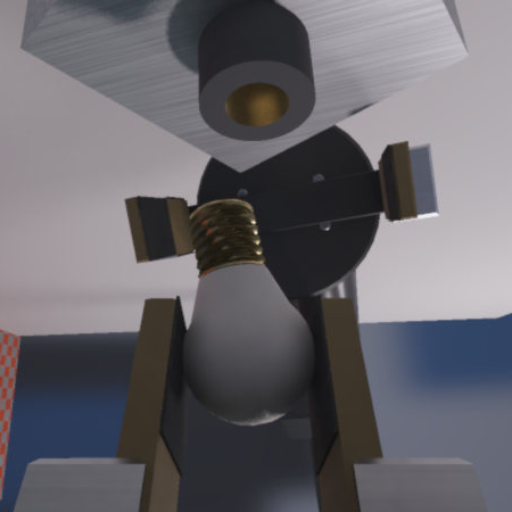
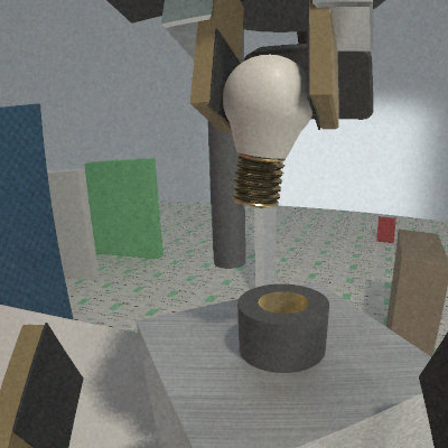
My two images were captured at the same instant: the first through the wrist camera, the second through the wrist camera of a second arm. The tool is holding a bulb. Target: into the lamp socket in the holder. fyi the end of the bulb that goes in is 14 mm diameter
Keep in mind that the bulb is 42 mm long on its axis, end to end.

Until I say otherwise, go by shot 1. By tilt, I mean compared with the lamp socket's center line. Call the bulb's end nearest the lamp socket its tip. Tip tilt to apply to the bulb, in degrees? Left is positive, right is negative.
-8°

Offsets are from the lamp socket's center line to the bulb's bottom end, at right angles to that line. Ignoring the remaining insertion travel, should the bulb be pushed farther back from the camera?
Yes.

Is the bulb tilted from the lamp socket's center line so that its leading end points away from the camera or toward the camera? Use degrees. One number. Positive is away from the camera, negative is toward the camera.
0

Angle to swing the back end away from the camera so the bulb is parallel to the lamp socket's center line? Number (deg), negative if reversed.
0

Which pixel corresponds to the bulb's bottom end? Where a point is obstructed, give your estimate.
(221, 214)

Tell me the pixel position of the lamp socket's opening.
(257, 106)

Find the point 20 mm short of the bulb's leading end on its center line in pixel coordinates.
(239, 306)

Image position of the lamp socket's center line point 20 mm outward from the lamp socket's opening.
(262, 180)

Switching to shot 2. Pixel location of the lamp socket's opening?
(283, 302)

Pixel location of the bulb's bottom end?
(255, 202)

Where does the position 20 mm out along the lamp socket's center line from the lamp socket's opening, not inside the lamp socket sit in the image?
(284, 237)

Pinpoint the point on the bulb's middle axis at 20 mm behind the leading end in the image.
(264, 132)

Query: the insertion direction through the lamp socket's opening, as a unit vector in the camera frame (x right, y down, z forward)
[0.02, 0.90, 0.44]

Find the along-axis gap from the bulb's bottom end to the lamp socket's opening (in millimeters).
29.2 mm

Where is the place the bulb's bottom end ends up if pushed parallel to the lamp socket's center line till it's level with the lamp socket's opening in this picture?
(256, 294)

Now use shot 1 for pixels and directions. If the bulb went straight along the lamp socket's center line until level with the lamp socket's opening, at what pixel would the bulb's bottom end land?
(217, 99)
